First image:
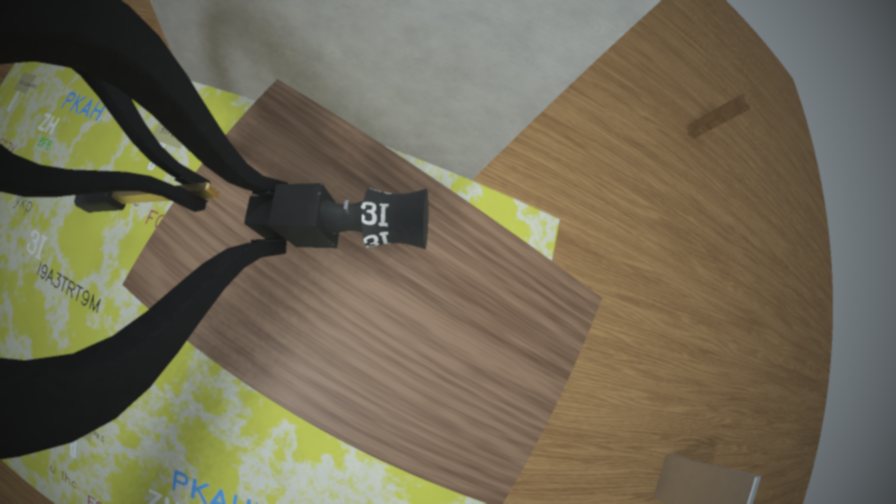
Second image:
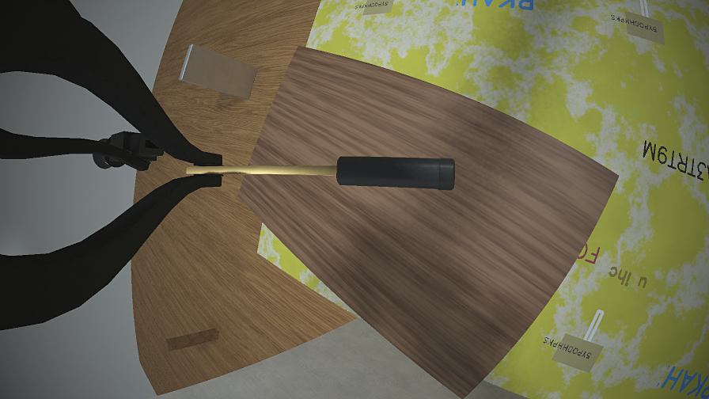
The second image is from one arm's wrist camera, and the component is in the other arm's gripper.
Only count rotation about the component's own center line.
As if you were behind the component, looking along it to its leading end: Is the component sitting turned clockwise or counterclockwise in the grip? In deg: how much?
clockwise, 19.7 degrees
